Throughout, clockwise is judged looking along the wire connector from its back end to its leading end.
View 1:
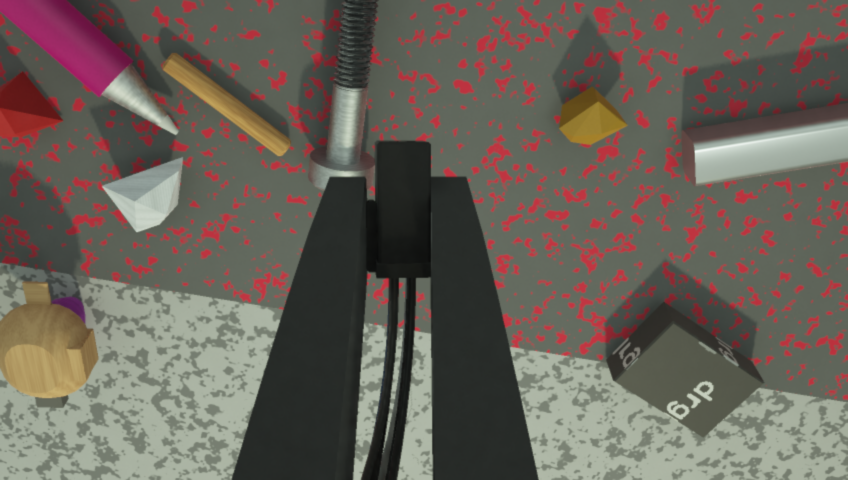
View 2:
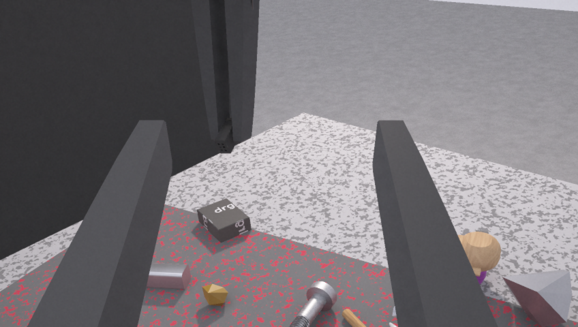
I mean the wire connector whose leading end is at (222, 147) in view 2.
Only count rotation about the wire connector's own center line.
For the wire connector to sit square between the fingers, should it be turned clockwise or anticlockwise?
anticlockwise
